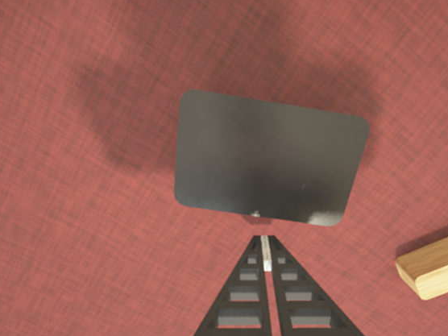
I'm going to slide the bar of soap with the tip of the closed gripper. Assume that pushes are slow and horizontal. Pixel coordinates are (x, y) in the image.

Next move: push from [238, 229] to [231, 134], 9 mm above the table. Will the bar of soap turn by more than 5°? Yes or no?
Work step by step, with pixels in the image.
In the image, it goes mostly up.
The center of mass is at [265, 158].
The push's line passes left of the center of mass.
Pushing up, left of the center of mass, turns it clockwise.
Answer: Yes
